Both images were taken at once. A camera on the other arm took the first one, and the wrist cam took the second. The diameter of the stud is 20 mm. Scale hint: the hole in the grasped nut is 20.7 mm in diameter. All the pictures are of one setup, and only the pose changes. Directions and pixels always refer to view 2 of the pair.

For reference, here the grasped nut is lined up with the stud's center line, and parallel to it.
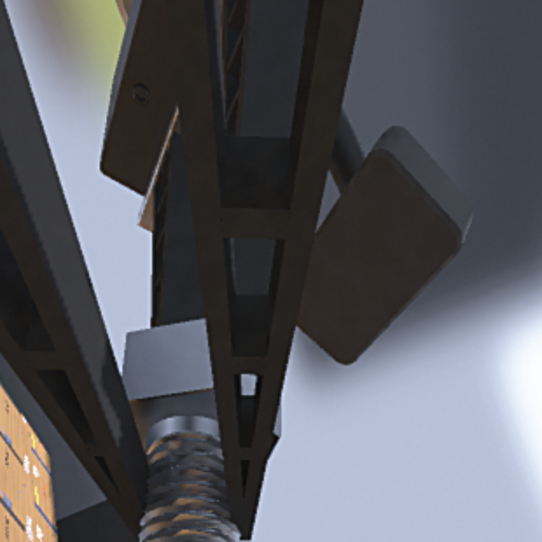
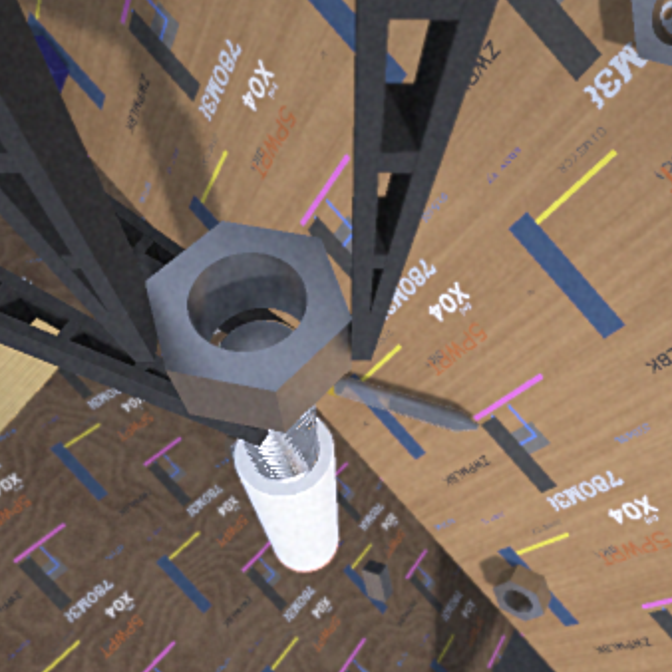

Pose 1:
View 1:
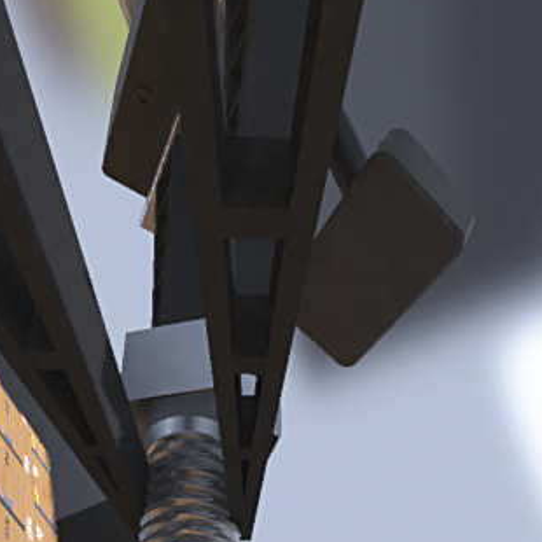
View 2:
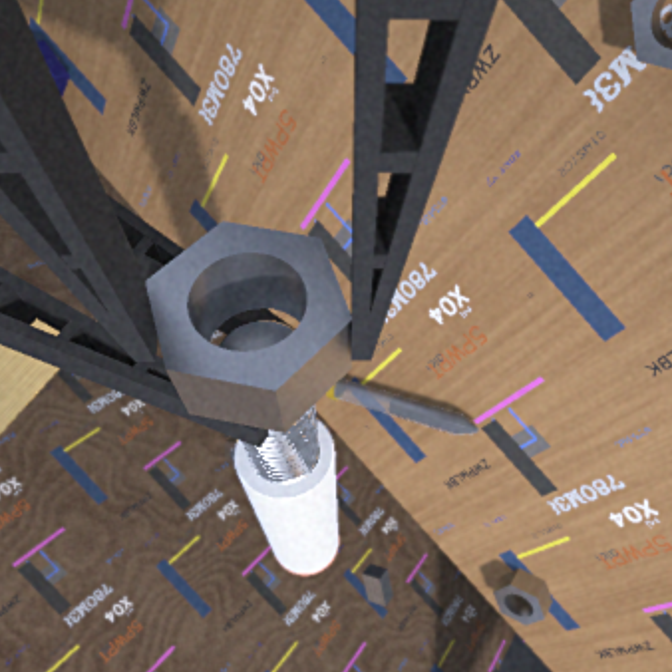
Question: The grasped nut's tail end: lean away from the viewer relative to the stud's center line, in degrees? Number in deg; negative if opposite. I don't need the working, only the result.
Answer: 0
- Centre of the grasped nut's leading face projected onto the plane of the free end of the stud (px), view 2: [261, 358]
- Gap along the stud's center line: 2 mm

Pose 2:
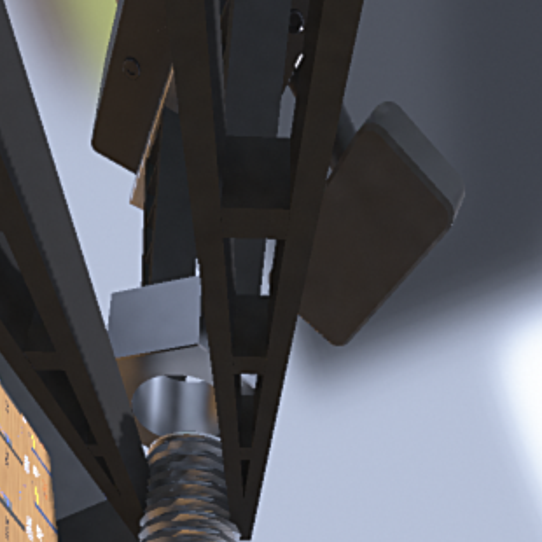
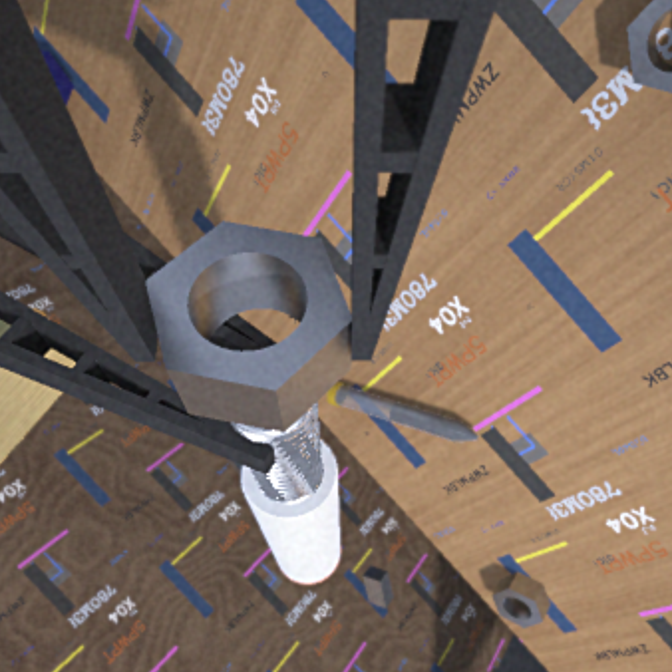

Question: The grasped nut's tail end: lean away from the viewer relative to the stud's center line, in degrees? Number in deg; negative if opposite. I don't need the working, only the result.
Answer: 0
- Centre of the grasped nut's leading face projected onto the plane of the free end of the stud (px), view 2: [265, 376]
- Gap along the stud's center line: 10 mm
